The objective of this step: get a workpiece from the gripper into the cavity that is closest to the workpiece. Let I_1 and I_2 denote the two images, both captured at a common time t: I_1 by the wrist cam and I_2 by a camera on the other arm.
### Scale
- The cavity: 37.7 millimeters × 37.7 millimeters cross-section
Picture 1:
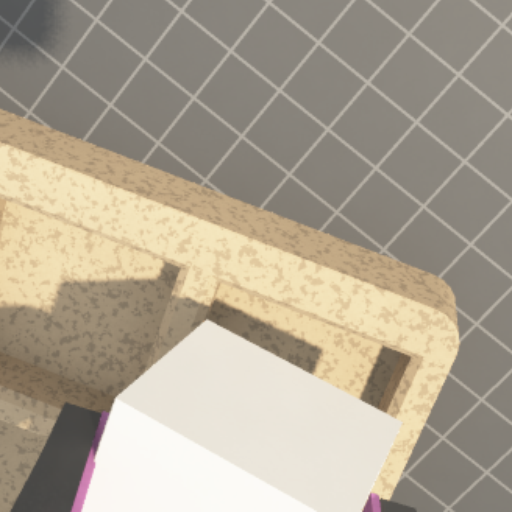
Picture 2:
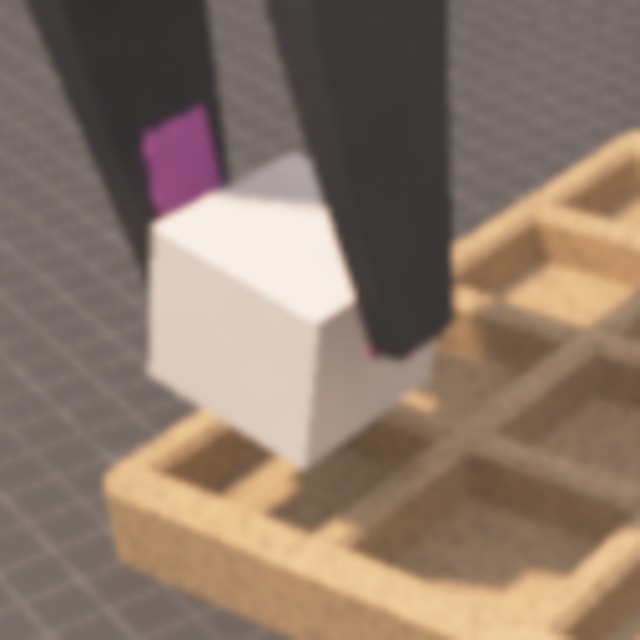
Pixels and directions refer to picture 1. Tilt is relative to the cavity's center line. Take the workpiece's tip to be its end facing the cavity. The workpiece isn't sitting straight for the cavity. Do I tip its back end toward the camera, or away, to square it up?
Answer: Away

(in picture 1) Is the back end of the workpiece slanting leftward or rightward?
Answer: It slants leftward.

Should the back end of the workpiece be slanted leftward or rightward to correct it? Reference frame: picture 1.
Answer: It should be slanted rightward.

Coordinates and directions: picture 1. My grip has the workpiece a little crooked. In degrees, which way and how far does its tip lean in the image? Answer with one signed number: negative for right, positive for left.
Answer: -13°
